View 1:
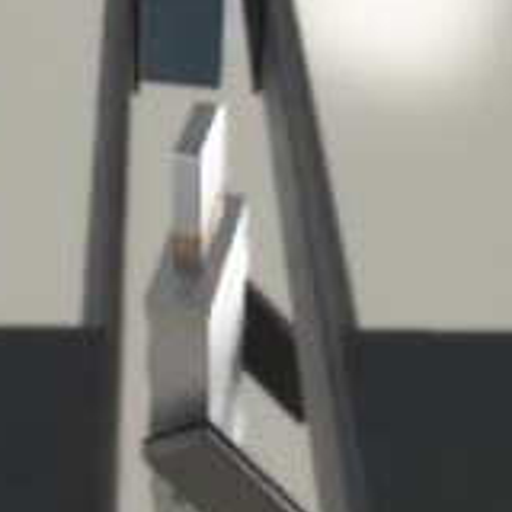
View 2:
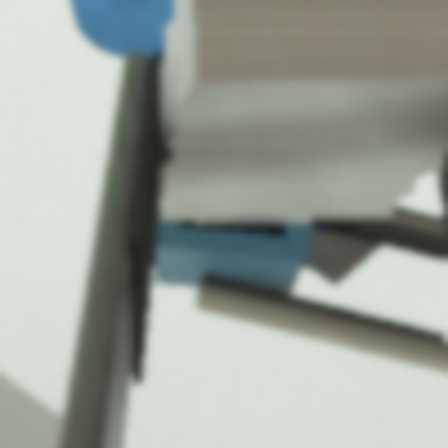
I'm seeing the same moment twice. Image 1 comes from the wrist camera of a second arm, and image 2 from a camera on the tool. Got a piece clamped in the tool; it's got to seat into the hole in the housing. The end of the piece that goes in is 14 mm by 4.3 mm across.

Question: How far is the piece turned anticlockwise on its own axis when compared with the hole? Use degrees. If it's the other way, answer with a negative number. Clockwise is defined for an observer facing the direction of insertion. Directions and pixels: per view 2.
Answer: 7
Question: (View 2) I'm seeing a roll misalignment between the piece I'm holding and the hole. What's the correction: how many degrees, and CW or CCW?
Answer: 7° CW
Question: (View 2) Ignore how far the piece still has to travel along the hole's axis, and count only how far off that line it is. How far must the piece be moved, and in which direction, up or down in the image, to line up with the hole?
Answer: 1.9 mm up
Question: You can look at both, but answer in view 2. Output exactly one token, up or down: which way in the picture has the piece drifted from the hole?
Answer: down
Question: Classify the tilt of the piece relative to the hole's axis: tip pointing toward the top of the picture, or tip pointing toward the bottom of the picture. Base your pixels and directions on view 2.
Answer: Up
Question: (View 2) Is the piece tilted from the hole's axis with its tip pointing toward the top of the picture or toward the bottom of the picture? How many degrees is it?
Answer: 2 deg up
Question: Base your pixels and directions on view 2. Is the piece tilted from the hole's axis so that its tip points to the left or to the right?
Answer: Left
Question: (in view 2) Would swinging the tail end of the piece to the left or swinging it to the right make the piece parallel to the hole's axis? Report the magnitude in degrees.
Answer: 3 deg left
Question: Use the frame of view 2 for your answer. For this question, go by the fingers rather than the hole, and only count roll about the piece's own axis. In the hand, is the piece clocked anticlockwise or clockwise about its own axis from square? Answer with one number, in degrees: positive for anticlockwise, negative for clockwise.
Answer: 2
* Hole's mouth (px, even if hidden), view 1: x=189, y=42
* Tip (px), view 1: x=198, y=128
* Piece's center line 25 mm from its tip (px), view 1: x=198, y=256
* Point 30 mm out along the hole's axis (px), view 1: x=185, y=197
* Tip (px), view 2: x=251, y=205
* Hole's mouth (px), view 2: x=234, y=213
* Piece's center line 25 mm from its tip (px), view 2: x=272, y=168
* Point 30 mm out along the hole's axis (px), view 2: x=244, y=161
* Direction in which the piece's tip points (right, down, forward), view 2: [-0.10, 0.18, 0.98]
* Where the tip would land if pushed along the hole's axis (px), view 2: x=246, y=227
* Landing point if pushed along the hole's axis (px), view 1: x=200, y=50
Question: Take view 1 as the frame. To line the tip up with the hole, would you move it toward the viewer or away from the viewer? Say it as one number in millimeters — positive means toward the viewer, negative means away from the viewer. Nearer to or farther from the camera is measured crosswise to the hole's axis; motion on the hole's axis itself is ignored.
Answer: -1.9
